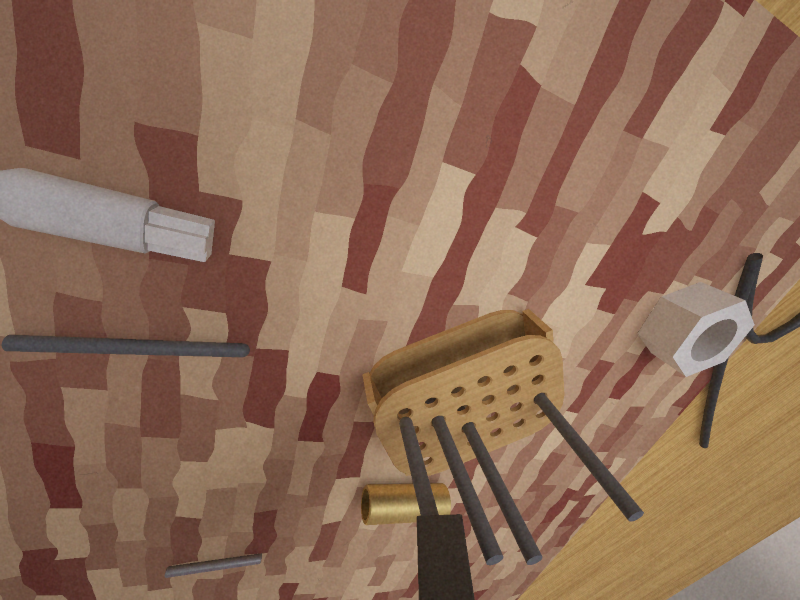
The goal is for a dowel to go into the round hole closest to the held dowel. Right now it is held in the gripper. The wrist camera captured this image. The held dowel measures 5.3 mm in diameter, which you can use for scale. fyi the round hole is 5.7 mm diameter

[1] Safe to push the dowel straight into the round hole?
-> Not yet. Shift the dowel 0.7 mm right and 0.7 mm to the near side. Then guide it straight in.
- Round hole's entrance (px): [405, 414]
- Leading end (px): [404, 418]
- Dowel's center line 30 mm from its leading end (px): [423, 493]
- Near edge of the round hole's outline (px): [403, 409]
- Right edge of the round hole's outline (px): [412, 412]
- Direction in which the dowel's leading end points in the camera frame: [-0.19, -0.47, 0.86]
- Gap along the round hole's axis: 1.2 mm
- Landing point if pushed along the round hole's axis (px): [403, 416]
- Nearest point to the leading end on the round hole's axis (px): [405, 416]
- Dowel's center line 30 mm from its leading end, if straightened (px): [426, 492]
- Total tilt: 2°
